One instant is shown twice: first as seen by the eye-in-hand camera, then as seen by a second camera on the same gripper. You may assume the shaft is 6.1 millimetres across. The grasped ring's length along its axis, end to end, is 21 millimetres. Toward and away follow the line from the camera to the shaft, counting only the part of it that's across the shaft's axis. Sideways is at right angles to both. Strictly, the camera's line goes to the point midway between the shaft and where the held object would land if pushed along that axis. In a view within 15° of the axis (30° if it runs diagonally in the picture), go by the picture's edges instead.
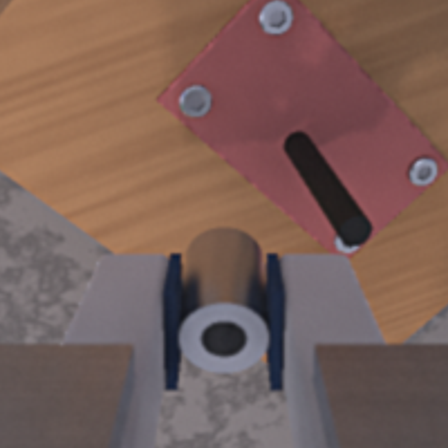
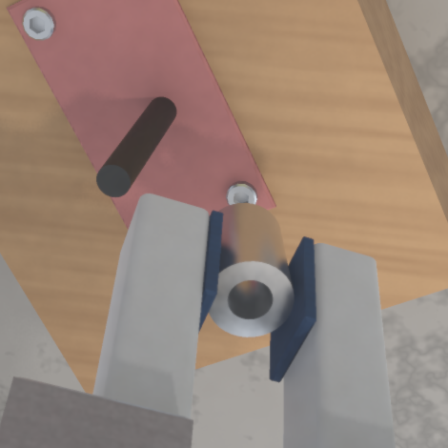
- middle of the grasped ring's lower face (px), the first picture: (224, 259)
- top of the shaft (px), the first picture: (355, 231)
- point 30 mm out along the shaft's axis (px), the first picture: (421, 329)
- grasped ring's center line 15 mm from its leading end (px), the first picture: (224, 314)
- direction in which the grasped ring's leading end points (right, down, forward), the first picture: [0.00, -0.59, 0.81]
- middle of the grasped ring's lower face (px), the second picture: (242, 237)
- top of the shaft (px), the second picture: (113, 181)
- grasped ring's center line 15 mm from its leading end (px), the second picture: (247, 280)
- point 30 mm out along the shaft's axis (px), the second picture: (58, 259)
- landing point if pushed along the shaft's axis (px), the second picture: (245, 227)
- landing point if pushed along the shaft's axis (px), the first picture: (219, 248)
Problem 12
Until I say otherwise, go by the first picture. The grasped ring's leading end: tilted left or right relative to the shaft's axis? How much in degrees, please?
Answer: 11° right
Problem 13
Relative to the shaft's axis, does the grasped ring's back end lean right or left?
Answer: left
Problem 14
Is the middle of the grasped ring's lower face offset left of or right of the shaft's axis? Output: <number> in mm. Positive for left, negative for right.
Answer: +22.2
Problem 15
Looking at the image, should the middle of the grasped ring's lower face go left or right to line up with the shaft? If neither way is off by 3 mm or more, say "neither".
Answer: right
